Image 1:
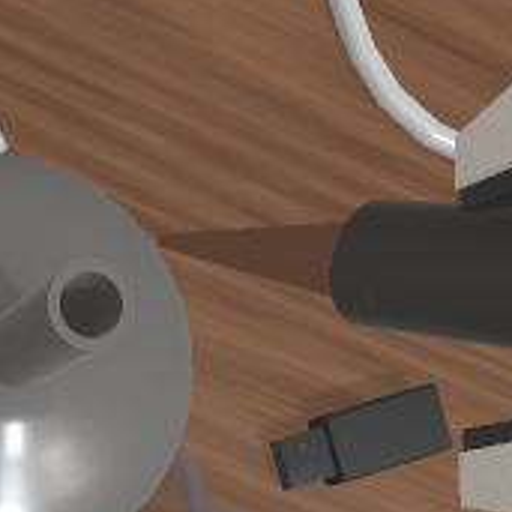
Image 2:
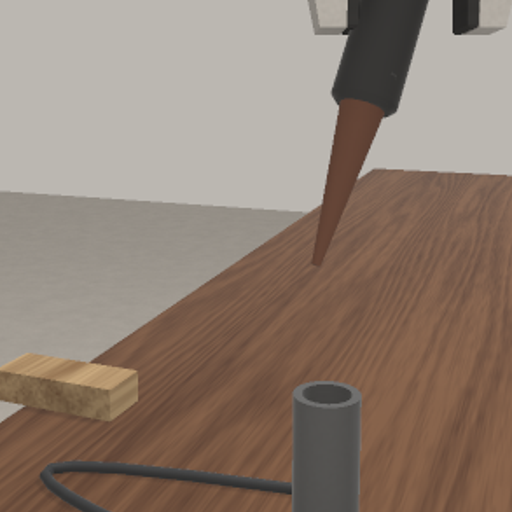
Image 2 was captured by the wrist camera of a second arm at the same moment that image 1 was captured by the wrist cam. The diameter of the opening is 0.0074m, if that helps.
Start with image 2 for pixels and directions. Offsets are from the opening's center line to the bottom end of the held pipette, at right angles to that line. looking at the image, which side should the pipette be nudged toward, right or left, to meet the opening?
right

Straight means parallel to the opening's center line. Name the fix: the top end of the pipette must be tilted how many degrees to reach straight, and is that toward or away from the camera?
22 degrees toward the camera

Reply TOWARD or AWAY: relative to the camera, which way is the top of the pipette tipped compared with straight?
AWAY

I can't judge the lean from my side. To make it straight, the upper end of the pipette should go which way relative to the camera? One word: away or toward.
toward

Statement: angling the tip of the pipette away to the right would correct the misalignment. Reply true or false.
true
